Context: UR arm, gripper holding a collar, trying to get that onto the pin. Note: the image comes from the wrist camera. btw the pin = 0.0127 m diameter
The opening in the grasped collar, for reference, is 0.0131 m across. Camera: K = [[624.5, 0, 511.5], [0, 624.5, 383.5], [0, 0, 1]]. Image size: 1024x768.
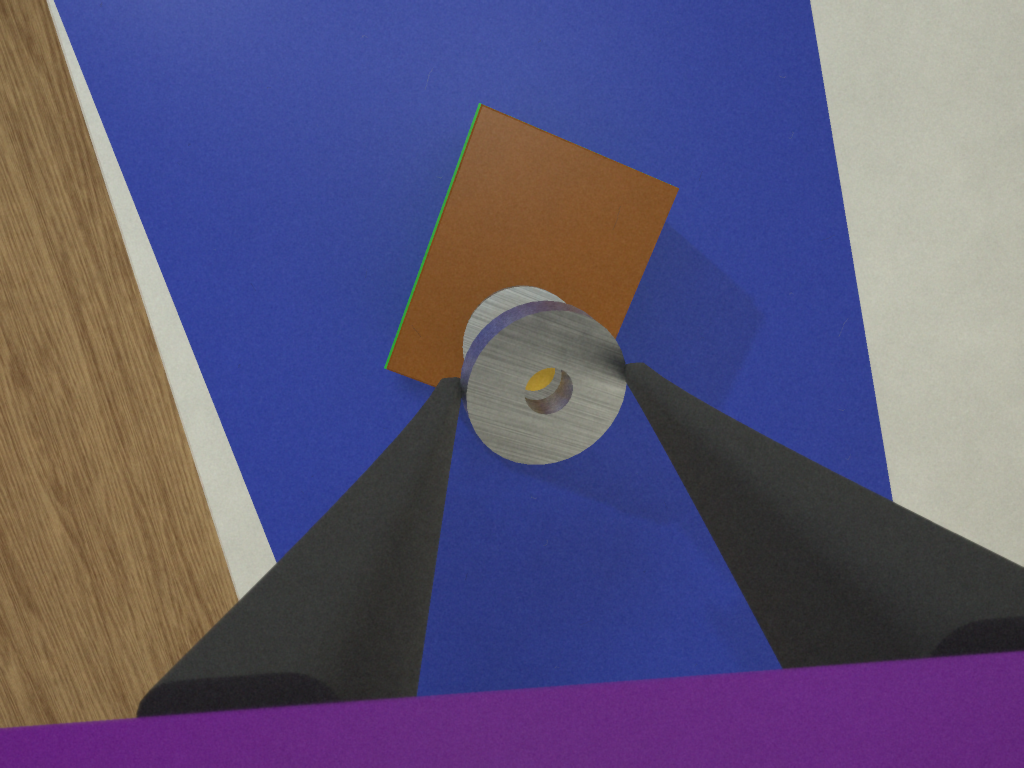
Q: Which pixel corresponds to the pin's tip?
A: [533, 369]
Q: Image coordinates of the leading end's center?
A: [538, 377]
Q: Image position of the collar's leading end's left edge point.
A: [460, 385]
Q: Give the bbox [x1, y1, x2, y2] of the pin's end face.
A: [511, 347, 555, 390]
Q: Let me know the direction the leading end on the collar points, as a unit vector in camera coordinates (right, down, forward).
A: [-0.25, -0.38, 0.89]
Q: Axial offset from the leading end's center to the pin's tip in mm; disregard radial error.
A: Hard to tell when looking along the axis: probably 4 to 23 mm. A look from the side would settle it.
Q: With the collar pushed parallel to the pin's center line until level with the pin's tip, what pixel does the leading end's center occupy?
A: [535, 371]
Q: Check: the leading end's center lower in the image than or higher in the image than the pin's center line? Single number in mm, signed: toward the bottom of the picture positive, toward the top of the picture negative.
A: 1
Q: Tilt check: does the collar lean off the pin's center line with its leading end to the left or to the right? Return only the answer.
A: left
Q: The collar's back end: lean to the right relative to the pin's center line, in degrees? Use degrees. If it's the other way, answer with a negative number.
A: 12
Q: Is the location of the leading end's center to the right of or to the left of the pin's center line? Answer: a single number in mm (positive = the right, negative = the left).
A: 1
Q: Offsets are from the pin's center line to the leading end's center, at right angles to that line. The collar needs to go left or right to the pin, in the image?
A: Left
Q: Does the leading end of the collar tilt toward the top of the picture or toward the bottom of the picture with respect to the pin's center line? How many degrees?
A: up, 11 deg
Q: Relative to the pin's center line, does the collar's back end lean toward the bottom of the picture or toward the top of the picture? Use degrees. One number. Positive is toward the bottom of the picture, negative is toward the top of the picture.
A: 11
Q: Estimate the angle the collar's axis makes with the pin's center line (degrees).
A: 17 deg
